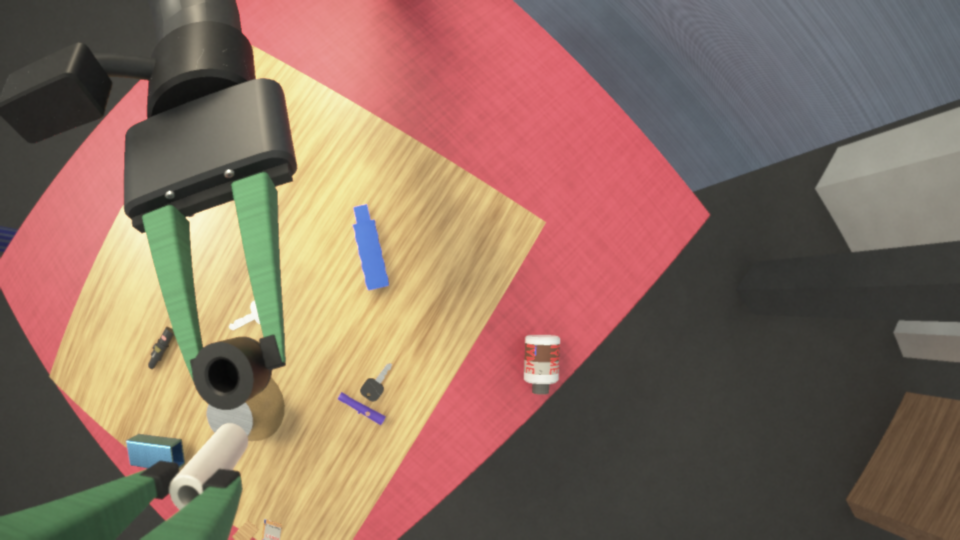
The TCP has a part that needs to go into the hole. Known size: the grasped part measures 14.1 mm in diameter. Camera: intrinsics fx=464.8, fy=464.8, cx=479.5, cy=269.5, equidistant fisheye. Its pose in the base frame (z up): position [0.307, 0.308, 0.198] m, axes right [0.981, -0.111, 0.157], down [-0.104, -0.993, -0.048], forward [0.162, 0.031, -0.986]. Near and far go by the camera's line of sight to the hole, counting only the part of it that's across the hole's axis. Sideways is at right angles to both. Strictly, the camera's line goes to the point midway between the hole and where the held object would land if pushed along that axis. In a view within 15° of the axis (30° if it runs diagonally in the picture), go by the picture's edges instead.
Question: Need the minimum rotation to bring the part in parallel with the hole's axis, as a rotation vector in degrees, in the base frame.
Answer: [-2, -5, 0]

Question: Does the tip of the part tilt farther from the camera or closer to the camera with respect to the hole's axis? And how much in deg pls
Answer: Farther, 3.9 deg

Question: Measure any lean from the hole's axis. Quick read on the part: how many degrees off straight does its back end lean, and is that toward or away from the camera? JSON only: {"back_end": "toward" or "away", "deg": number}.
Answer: {"back_end": "toward", "deg": 3.9}

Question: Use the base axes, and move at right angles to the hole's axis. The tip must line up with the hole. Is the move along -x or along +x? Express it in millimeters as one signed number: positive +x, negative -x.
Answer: -0.6

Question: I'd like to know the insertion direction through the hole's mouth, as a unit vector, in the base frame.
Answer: [0.00, -0.01, -1.00]

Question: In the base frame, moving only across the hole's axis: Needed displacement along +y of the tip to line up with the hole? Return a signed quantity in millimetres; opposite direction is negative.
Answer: +26.5

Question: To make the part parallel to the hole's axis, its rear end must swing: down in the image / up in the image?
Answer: Up

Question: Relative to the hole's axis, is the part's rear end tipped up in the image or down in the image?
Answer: Down

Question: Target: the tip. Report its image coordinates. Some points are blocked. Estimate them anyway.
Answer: (232, 439)

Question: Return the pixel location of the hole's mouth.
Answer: (221, 376)

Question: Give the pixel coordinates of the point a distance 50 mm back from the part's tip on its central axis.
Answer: (195, 487)

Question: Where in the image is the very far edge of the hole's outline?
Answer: (209, 384)

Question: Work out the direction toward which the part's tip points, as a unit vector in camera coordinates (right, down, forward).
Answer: [-0.25, 0.02, 0.97]

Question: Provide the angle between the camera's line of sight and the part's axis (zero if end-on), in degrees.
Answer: 25.0 deg

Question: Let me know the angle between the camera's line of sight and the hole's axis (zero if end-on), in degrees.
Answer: 24.9 deg

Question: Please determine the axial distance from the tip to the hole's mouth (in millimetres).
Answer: 2.3 mm

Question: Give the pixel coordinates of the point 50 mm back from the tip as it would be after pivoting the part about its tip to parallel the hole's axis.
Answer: (181, 482)

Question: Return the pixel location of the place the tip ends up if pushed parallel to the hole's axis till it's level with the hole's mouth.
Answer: (234, 437)
